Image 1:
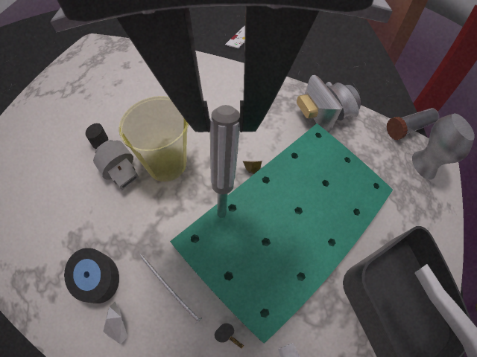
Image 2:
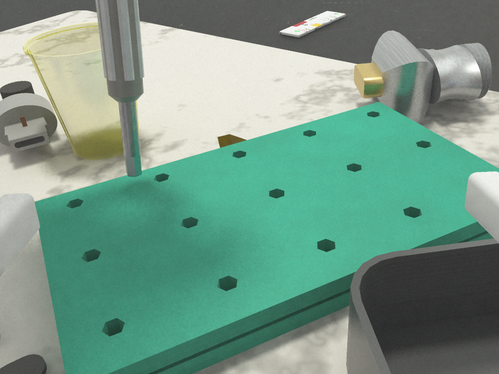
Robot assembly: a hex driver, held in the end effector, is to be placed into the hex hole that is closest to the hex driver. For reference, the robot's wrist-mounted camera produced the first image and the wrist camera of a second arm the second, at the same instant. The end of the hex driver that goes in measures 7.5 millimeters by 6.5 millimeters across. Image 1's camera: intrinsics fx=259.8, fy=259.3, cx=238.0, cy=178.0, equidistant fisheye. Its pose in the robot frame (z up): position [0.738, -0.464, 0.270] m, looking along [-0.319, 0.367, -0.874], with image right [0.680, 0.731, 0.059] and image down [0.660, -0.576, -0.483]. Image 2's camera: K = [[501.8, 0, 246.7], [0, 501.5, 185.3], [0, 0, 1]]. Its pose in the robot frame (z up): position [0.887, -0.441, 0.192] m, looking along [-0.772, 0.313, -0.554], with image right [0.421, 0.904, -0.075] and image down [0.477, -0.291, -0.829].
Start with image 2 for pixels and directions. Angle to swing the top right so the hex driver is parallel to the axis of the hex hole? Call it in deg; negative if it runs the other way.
-7
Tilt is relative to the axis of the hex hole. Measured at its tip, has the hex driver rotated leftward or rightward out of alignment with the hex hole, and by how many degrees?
Leftward, 7°
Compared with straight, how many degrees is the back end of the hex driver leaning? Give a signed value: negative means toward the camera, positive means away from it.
+9°
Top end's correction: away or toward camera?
toward
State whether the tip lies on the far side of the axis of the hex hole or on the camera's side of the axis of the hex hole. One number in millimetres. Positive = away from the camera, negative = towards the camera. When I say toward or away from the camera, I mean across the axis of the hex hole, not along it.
-2.4
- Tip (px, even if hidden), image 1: [221, 214]
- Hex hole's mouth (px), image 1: [232, 208]
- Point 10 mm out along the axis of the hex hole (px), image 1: [232, 203]
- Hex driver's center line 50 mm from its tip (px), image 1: [223, 174]
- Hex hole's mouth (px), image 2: [161, 177]
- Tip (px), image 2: [134, 174]
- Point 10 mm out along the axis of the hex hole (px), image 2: [158, 159]
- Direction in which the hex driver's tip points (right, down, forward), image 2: [0.00, 0.92, 0.40]
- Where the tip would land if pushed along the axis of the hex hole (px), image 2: [136, 185]
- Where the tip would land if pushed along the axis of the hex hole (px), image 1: [221, 217]
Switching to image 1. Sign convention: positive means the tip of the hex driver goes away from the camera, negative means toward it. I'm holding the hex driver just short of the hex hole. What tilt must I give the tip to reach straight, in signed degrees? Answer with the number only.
11
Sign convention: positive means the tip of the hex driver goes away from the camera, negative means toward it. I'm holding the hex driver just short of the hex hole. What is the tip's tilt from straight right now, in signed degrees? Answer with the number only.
-11
